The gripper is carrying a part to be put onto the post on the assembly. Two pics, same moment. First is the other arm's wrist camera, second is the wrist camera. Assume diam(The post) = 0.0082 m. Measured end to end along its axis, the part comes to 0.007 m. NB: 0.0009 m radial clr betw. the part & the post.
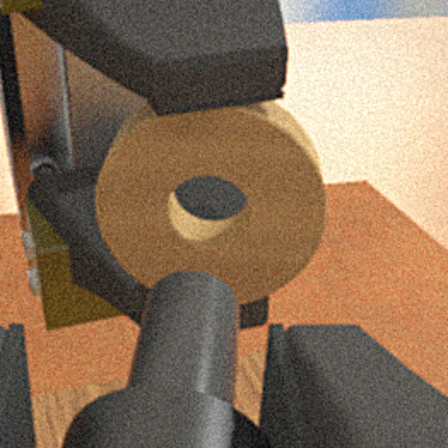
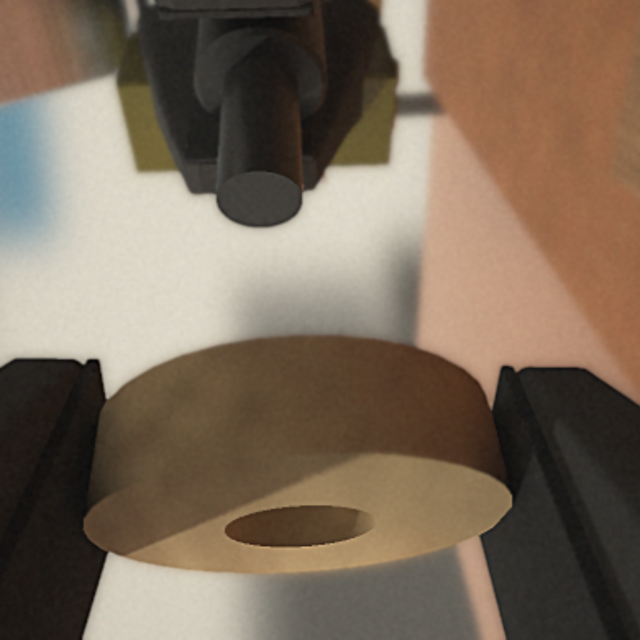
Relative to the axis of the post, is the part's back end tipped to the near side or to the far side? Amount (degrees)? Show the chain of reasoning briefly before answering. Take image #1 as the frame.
Leading end at [208, 213]
10 mm back along its center line: [213, 176]
If it were straight, that would be at [213, 174]
The difference has a component of 1.2 px to the far side
At about 6.83 px/mm, that's 1.2 / 6.83 = 0.2 mm
Its back end leans asin(0.2 / 10) = 1° that way, so its leading end points to the near side
Answer: Far side, 1°
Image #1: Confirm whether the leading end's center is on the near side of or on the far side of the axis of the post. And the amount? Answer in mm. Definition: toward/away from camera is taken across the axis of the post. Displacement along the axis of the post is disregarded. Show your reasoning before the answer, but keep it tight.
Image #1: leading end at [208, 213], post at [192, 309]
Image #2: leading end at [296, 426], post at [259, 201]
Let g be the gap along the axis, d the offset away from image #1's camera, and s the offset to the right in image #1
s ≈ 0.2 mm
In image #1 it looks 11.2 mm out along the axis: 0.62 g - 0.78 d = 11.2
In image #2 it looks 2.8 mm across the axis (right is positive): 0.99 d + 0.15 s = 2.8
Solving: g = 21.6 mm, d = 2.8 mm
Answer: Far side, 2.8 mm
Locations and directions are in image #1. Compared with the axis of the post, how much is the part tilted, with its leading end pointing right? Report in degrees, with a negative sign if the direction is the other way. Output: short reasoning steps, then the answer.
Leading end at [208, 213]
10 mm back along its center line: [213, 176]
If it were straight, that would be at [213, 174]
The difference has a component of 0.5 px left
At about 7.72 px/mm, that's 0.5 / 7.72 = 0.1 mm
Its back end leans asin(0.1 / 10) = 1° that way, so its leading end points right
Answer: 1
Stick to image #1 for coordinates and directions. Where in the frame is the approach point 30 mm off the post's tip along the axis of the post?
[214, 160]
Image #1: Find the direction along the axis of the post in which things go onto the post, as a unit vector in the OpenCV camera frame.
[-0.16, 0.46, -0.87]
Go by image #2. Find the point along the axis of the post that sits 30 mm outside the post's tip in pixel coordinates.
[255, 558]
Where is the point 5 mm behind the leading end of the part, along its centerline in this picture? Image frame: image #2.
[299, 498]
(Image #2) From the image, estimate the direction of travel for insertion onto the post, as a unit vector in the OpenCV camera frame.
[-0.04, -0.78, 0.62]
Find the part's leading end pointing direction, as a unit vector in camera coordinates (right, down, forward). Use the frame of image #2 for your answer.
[-0.06, -0.78, 0.63]
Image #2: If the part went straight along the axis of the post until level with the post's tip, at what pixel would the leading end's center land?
[290, 200]
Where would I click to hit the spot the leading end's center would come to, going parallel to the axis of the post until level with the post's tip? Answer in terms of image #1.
[190, 333]
